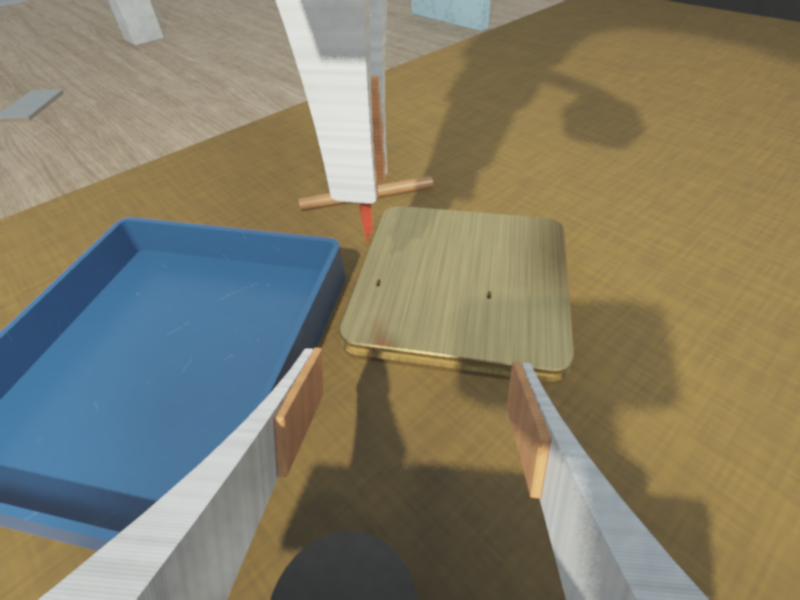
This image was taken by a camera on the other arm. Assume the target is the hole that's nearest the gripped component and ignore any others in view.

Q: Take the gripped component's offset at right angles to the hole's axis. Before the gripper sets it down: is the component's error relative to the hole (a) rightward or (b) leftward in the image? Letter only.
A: b
